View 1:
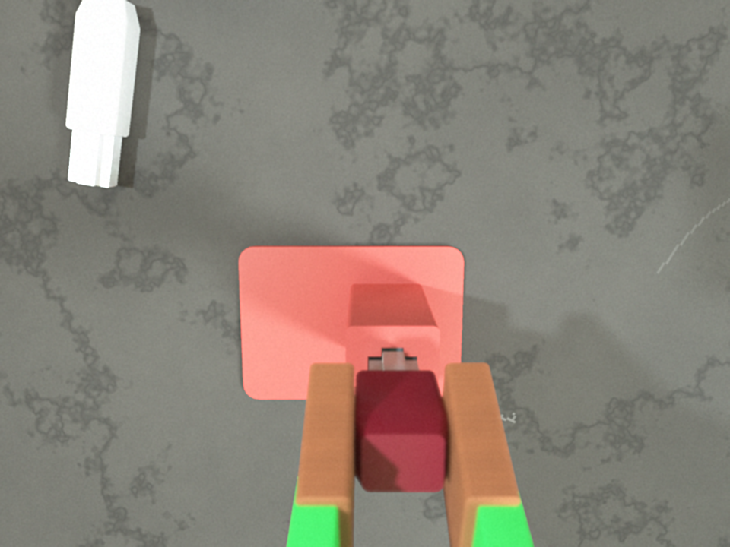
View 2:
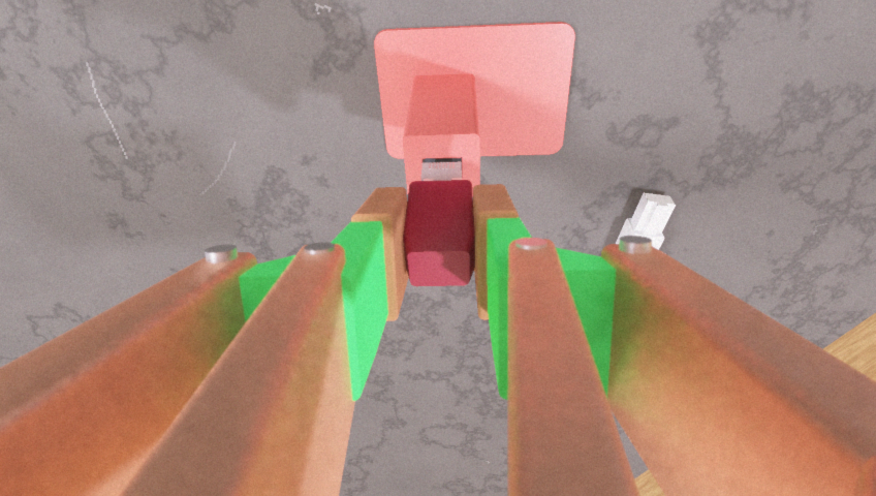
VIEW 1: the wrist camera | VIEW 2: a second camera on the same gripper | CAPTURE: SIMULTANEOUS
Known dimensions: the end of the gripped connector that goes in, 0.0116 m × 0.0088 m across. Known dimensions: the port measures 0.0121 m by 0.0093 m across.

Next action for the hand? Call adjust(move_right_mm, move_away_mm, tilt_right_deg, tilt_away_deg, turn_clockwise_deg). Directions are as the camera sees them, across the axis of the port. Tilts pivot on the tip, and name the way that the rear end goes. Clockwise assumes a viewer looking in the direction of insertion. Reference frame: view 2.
adjust(0.0, 0.0, 0, 0, 0)
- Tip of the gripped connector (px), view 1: [392, 373]
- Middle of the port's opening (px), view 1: [392, 370]
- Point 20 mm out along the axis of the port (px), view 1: [396, 402]
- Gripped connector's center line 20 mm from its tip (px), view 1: [396, 406]
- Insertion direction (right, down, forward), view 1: [0.00, -0.20, 0.98]
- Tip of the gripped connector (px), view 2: [442, 171]
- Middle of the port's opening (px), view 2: [442, 168]
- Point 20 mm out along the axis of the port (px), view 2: [441, 205]
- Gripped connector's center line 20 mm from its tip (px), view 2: [441, 209]
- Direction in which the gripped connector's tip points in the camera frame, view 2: [0.02, -0.63, 0.78]
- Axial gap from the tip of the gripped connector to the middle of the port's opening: 2 mm
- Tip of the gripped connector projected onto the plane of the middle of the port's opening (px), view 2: [442, 168]
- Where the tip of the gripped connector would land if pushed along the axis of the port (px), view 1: [392, 370]
